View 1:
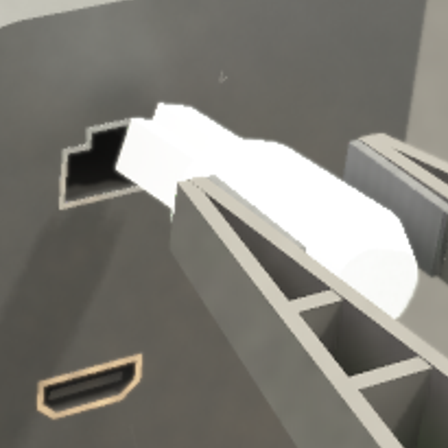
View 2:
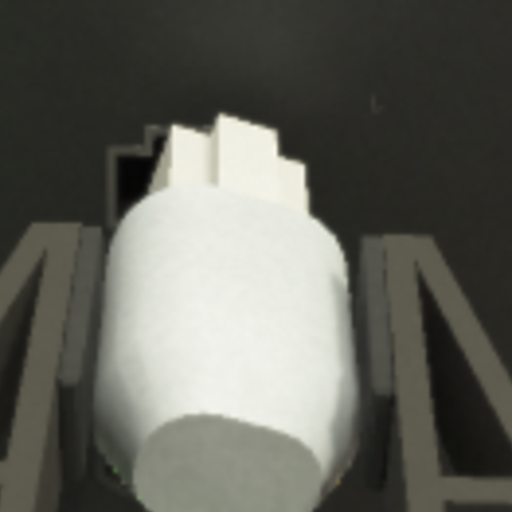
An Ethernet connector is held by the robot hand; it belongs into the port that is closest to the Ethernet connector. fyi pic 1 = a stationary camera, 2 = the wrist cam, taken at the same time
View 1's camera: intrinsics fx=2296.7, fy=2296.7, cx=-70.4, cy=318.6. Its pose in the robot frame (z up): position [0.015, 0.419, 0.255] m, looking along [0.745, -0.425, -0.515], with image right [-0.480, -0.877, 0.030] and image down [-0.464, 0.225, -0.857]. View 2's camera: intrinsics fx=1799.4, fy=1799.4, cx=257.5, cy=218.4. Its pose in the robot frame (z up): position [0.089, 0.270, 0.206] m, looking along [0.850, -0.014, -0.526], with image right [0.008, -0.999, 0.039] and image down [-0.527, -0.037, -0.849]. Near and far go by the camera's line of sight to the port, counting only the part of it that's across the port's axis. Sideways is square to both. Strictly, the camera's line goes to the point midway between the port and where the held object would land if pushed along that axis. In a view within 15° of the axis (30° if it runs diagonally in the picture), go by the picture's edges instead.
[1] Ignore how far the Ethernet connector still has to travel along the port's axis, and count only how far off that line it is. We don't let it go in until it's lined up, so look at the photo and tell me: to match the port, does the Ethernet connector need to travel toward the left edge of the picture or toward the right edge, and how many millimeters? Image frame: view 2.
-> Toward the left edge, 4 mm
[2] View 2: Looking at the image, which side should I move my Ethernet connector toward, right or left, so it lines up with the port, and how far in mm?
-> Left, 4 mm
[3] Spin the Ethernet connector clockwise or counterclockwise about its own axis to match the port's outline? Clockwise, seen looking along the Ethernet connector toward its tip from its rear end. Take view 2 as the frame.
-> Counterclockwise
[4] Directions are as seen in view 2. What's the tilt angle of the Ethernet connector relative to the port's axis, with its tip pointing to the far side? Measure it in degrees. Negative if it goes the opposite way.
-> 1
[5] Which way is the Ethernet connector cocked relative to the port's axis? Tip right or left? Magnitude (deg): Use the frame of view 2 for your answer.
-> Left, 1 deg
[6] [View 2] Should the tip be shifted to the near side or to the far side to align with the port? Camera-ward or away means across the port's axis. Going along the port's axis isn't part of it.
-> Far side
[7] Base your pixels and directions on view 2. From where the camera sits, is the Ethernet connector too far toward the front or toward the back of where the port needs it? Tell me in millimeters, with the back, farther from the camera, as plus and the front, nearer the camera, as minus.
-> -5 mm
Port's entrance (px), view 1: (106, 169)
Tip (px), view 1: (159, 146)
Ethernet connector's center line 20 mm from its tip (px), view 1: (258, 212)
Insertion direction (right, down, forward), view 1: [-0.48, -0.46, 0.74]
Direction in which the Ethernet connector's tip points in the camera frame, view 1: [-0.50, -0.44, 0.75]
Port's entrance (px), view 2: (182, 190)
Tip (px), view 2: (226, 176)
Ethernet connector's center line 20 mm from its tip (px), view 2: (226, 305)
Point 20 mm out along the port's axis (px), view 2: (171, 319)
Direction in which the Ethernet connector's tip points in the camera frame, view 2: [-0.02, -0.51, 0.86]
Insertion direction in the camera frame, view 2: [0.01, -0.53, 0.85]
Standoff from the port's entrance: 5 mm
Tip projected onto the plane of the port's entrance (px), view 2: (227, 145)
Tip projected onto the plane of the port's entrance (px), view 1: (135, 128)
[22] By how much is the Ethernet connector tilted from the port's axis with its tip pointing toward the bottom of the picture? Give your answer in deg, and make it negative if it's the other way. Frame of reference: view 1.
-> 2
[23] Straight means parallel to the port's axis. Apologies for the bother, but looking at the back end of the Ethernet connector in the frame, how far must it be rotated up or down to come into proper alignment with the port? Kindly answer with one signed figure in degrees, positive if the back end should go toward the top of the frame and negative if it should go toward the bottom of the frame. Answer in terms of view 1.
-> -2°
